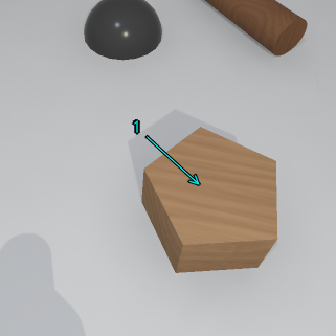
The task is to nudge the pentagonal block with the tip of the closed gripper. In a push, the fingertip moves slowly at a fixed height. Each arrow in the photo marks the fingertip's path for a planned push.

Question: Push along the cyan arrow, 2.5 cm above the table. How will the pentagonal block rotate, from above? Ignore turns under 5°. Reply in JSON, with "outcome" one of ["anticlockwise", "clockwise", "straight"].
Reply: {"outcome": "straight"}
